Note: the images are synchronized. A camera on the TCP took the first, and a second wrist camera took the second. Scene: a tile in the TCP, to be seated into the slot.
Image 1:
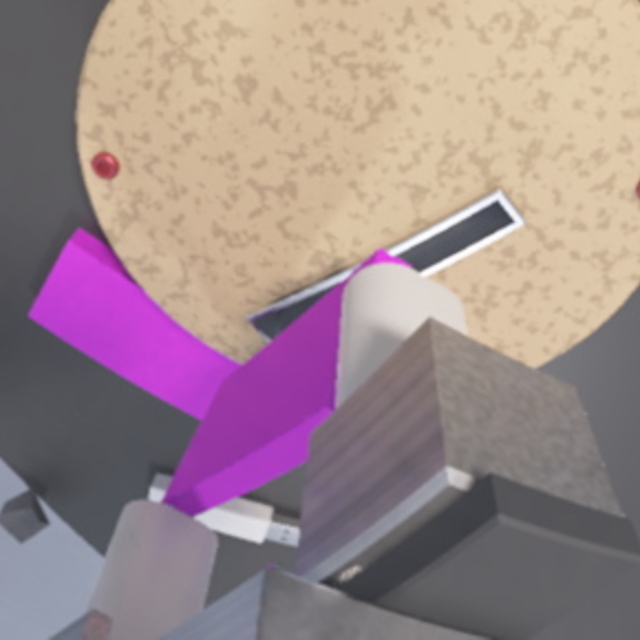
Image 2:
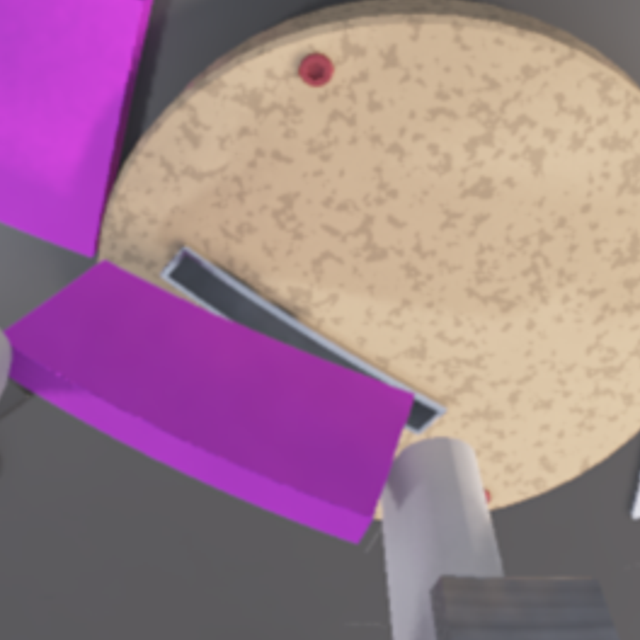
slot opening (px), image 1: (377, 279)
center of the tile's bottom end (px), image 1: (305, 332)
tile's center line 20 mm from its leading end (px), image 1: (275, 404)
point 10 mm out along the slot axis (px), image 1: (372, 307)
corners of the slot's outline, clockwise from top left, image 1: (251, 320), (497, 198), (517, 222), (272, 341)
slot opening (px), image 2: (305, 351)
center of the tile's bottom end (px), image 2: (248, 343)
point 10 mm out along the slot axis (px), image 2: (299, 378)
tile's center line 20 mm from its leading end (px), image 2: (209, 395)
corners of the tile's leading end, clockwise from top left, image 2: (104, 258), (415, 392), (402, 418), (97, 284)
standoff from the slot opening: 14.2 mm
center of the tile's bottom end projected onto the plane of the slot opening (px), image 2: (261, 306)
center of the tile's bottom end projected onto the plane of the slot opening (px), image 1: (316, 292)

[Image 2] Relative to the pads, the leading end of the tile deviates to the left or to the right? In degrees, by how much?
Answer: right, 17°

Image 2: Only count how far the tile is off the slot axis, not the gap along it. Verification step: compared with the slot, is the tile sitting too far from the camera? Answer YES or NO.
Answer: NO

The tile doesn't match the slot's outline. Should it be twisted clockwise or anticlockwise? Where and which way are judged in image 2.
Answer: clockwise

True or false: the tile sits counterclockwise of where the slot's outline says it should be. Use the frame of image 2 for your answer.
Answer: True.

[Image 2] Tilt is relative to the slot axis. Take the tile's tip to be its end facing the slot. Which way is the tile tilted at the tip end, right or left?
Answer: Right

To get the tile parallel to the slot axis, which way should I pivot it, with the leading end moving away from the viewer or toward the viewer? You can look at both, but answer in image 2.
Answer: toward

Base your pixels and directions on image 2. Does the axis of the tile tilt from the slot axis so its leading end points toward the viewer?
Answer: no

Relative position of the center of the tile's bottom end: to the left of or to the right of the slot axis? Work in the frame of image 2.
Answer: left

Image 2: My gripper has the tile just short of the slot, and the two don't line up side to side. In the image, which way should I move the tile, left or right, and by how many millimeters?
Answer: Right, 11.2 mm
